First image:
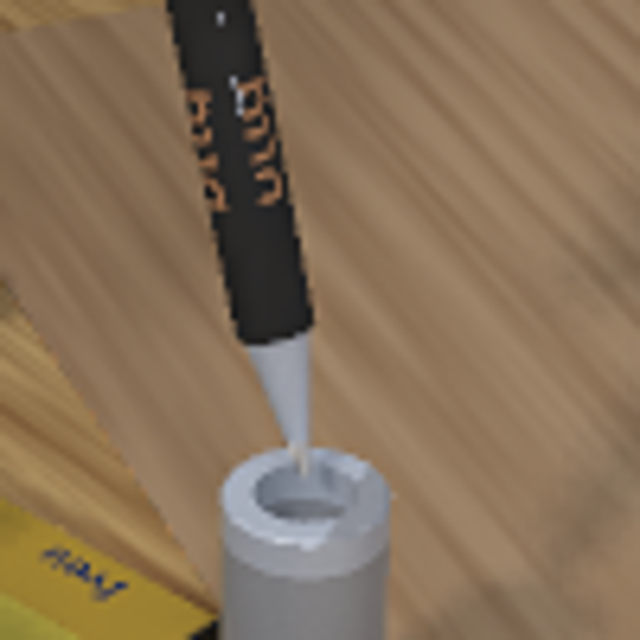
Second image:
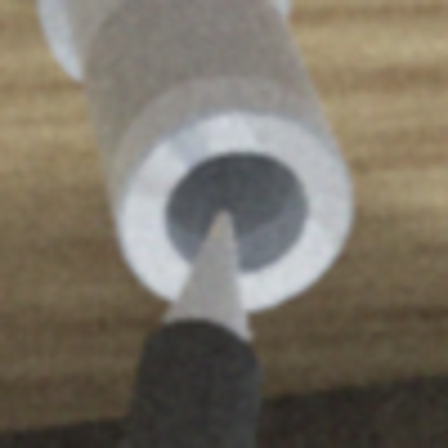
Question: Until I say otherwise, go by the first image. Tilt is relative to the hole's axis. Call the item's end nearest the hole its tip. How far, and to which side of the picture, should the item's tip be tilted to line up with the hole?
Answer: 12° to the left
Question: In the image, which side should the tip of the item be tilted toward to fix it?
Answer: Left
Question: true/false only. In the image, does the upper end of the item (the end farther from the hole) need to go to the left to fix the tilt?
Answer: false
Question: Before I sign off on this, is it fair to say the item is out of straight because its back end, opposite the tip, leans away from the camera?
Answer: Yes
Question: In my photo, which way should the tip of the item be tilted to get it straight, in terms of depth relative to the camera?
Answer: Away from the camera
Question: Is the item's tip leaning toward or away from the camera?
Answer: It's leaning toward the camera.
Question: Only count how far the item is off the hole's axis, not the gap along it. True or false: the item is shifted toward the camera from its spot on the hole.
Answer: False
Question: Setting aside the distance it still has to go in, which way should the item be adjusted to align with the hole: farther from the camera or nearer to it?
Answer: Nearer
